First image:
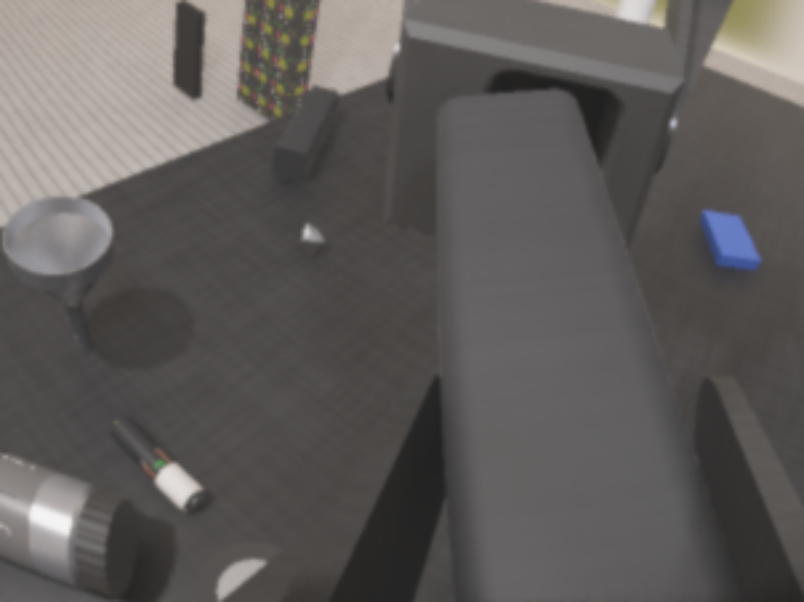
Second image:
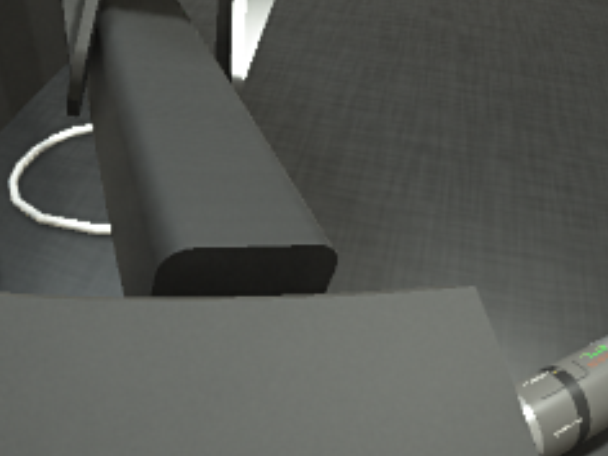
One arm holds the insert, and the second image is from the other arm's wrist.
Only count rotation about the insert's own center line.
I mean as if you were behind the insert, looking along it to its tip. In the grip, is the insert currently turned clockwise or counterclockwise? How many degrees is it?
clockwise, 1°
